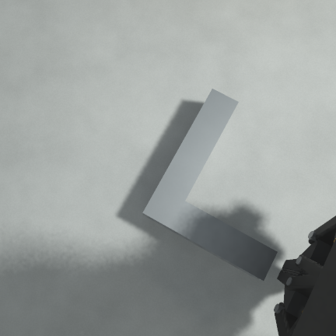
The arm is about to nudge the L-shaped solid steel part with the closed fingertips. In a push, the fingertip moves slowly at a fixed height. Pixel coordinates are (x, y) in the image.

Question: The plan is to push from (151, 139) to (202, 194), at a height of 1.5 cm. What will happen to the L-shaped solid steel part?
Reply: It slides along with almost no turn.
